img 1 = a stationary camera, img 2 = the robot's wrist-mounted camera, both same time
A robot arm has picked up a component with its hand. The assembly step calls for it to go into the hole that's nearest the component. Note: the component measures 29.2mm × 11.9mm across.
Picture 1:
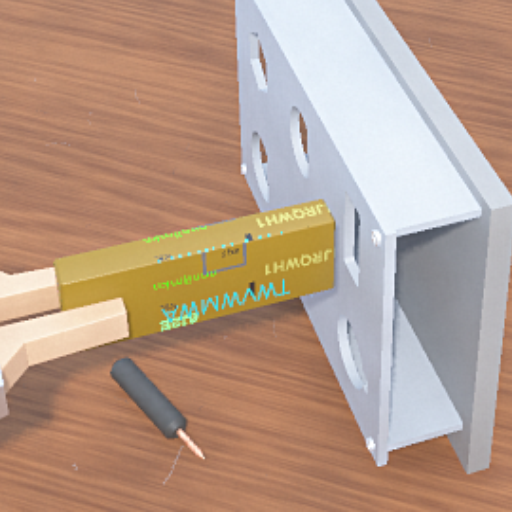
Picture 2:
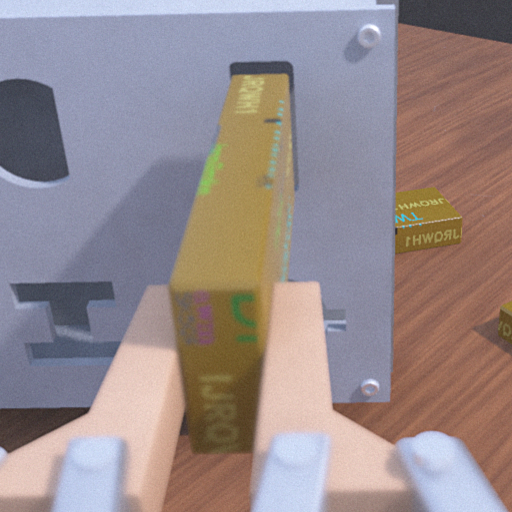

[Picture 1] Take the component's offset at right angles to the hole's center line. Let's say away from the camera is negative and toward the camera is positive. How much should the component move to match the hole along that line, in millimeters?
-1 mm
